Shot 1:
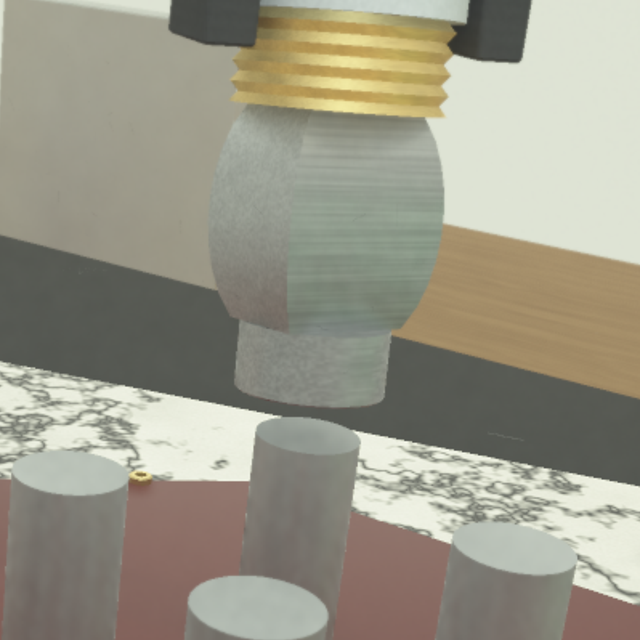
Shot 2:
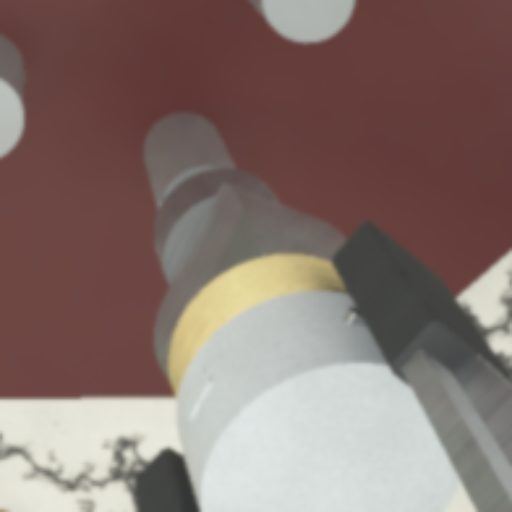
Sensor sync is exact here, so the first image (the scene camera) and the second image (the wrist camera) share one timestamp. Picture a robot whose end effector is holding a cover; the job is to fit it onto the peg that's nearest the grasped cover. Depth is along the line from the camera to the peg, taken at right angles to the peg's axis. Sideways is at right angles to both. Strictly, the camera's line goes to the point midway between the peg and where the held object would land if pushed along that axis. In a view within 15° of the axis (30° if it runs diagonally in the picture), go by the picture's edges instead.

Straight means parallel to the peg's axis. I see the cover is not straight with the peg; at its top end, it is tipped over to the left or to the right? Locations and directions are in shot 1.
It is tipped to the left.
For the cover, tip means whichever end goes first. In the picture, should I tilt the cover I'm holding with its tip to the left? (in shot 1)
Yes
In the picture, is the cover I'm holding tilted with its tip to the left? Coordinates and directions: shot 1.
No
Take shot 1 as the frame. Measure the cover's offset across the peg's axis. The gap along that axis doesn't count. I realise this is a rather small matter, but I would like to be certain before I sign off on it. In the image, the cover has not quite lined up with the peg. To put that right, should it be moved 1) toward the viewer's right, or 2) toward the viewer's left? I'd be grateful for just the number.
1
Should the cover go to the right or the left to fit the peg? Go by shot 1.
It should go to the right.
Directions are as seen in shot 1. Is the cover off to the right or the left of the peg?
It's off to the left.
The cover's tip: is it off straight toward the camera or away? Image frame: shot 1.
Toward, by 6°.
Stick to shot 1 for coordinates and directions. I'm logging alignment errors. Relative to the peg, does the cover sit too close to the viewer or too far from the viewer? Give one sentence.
It sits too far from the viewer.
